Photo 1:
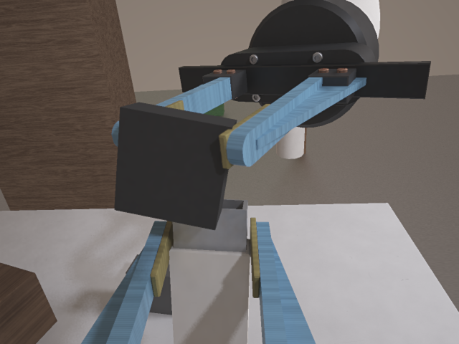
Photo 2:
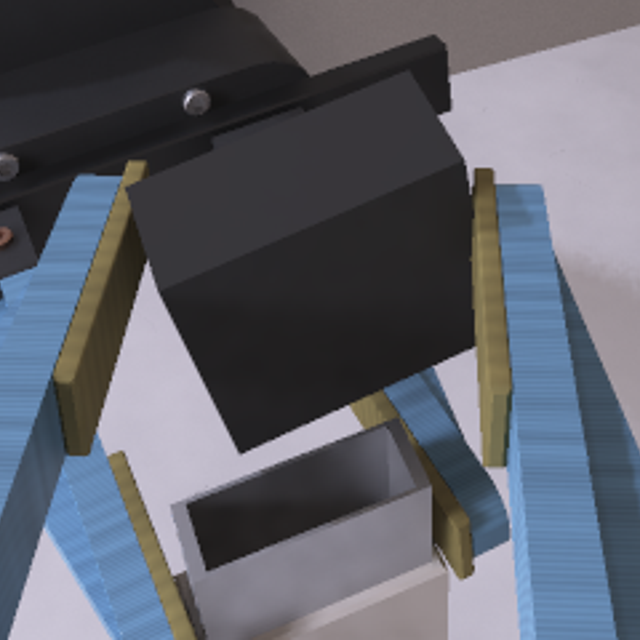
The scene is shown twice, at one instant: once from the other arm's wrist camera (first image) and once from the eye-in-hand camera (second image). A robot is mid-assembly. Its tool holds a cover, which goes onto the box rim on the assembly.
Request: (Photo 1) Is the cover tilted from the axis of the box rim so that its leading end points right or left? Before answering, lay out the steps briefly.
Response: Leading end at [170, 211]
30 mm back along its center line: [181, 122]
If it were straight, that would be at [166, 121]
The difference has a component of 14.8 px right
At about 3.32 px/mm, that's 14.8 / 3.32 = 4.5 mm
Its back end leans asin(4.5 / 30) = 9° that way, so its leading end points left
Final answer: Left
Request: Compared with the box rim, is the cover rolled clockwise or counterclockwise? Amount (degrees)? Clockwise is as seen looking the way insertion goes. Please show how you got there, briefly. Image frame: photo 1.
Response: Across its leading end, its midline runs from [123, 201] to [218, 220]
Matched to the box rim, that would run from [123, 202] to [218, 220]
So it's rolled about 1° clockwise
Final answer: Clockwise, 1°
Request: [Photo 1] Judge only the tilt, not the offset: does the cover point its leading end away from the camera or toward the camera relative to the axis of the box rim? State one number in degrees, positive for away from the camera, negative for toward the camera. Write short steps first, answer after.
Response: If it were straight, the cover would be seen about 66° from end-on
It's seen about 64° from end-on
Its back end leans 66 - 64 = 2° toward the camera, so its leading end points away from the camera
Final answer: 2
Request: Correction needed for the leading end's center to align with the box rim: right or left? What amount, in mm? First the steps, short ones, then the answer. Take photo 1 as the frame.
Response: Leading end at [170, 211], box rim at [211, 203]
Gap along the axis ≈ 2.6 mm
Pushed straight on, it lands at [171, 218]
Its miss has a component of 40.2 px left
Scale that way ≈ 2.84 px/mm
Offset = 40.2 / 2.84 = 14.2 mm
Final answer: Right, 14.2 mm
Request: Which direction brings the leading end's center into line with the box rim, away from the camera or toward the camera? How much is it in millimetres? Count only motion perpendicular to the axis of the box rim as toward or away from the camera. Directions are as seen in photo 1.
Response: Away, 11.3 mm
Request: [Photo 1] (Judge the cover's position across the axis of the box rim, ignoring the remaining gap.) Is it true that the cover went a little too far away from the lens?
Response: No
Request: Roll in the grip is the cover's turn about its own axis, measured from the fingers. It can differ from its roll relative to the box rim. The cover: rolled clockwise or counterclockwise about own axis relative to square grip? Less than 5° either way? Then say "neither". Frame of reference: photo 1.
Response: Counterclockwise
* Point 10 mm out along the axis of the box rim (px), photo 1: [210, 177]
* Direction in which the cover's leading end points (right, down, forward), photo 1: [-0.16, 0.94, 0.31]
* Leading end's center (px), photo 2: [349, 346]
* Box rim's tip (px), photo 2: [301, 495]
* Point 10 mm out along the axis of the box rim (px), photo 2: [294, 445]
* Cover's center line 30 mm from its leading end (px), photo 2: [296, 190]
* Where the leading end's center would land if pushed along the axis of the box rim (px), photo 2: [350, 359]
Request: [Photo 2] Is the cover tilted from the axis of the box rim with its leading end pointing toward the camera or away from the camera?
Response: Away
